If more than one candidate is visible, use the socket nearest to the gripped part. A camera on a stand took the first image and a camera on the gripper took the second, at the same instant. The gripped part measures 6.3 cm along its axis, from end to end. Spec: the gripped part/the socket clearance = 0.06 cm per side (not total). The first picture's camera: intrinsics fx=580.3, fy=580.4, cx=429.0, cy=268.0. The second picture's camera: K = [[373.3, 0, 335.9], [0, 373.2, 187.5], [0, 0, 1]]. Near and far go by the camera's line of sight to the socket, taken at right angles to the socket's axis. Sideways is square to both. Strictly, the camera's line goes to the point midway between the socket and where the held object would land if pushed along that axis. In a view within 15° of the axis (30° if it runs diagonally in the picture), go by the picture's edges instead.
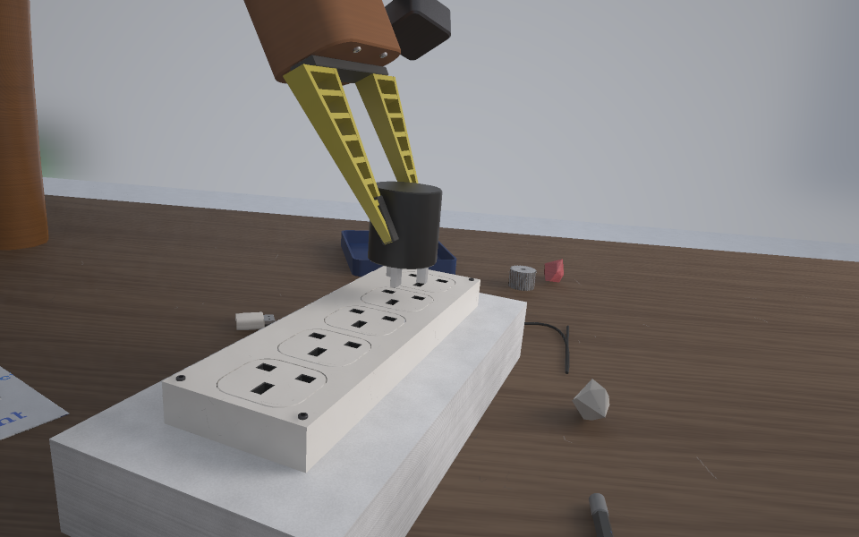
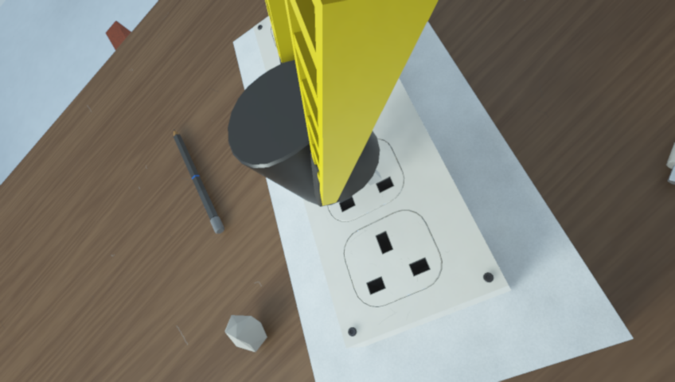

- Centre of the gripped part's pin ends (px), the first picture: (400, 283)
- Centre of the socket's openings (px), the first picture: (397, 298)
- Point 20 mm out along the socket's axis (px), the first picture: (399, 269)
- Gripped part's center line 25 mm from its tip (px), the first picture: (402, 246)
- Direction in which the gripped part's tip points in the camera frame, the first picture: [-0.08, 0.96, 0.29]
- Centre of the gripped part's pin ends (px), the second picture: (349, 173)
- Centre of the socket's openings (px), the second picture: (359, 179)
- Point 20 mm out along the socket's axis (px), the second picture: (343, 164)
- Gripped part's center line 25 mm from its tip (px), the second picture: (325, 153)
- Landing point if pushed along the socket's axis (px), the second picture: (357, 181)
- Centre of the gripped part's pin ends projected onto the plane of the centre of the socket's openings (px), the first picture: (399, 298)

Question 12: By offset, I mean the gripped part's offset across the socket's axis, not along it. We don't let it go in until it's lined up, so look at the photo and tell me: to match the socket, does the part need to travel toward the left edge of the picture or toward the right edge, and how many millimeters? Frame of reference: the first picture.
Toward the left edge, 1.4 mm

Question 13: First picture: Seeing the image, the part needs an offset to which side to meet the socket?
The left

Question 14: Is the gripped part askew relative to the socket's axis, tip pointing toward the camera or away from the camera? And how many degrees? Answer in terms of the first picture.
0.0°
